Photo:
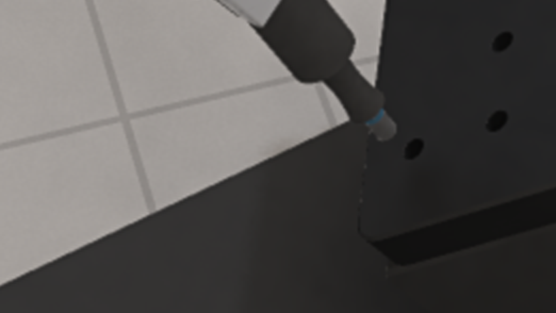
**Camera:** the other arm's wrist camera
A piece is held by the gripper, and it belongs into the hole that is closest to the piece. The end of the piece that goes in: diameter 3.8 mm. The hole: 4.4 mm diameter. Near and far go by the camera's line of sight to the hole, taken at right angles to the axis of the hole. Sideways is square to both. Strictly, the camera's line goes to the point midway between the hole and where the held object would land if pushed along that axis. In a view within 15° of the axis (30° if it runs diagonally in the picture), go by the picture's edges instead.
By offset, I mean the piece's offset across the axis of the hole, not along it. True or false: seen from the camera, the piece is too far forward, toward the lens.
True
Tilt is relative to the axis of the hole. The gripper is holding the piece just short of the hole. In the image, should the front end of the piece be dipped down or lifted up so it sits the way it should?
up
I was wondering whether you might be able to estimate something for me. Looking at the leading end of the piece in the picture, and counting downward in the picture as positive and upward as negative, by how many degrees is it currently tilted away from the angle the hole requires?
+7°
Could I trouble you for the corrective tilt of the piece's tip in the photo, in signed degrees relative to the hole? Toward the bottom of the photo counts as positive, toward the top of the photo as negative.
-7°
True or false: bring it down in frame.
False
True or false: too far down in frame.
True
